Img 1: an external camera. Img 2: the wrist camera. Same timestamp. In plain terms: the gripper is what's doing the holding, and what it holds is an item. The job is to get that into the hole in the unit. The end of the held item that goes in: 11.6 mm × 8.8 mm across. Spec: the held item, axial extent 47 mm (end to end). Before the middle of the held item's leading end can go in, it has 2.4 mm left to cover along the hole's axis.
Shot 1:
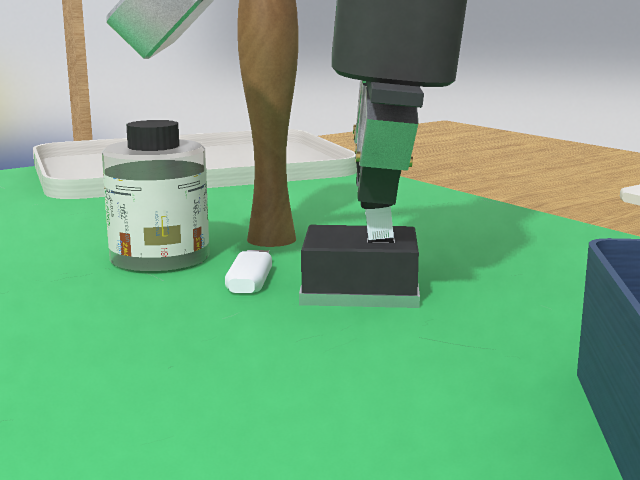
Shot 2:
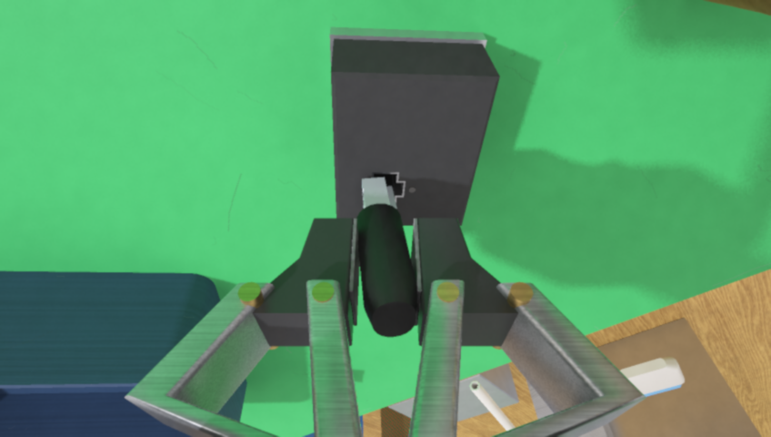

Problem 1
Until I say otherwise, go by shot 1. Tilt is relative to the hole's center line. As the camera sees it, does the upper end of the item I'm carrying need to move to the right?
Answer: Yes

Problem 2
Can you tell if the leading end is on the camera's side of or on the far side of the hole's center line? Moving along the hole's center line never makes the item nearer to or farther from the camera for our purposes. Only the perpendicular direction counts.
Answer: Camera's side

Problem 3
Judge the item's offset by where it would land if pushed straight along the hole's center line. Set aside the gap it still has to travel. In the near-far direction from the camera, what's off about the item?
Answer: It's too near the camera.

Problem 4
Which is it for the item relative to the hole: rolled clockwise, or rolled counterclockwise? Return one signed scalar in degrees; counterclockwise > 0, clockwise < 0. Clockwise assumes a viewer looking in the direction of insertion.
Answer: +3
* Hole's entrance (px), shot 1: (380, 240)
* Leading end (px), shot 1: (380, 237)
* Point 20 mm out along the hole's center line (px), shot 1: (381, 199)
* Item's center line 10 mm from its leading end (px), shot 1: (378, 216)
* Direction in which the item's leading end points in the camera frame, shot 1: [0.11, 0.97, 0.22]
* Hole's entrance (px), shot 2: (384, 189)
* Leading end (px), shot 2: (373, 194)
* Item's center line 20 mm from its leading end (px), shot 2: (380, 236)
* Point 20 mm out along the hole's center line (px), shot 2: (388, 236)
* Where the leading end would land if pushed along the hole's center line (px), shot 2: (373, 188)
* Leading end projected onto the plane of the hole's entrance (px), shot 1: (380, 242)

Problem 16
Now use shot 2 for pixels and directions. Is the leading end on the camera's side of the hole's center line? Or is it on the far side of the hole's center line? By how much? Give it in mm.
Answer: 0 mm
